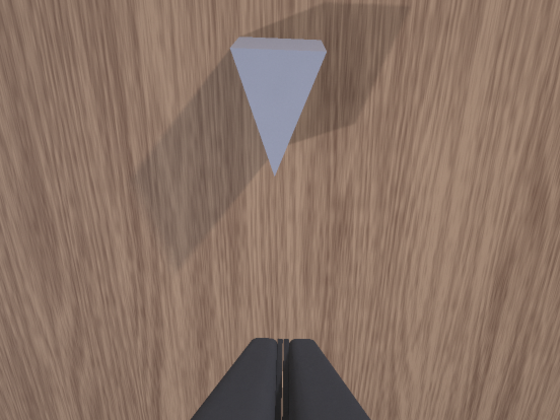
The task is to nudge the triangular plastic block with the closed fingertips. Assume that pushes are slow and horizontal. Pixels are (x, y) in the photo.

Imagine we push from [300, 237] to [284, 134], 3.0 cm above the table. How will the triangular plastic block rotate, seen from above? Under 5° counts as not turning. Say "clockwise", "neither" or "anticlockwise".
clockwise
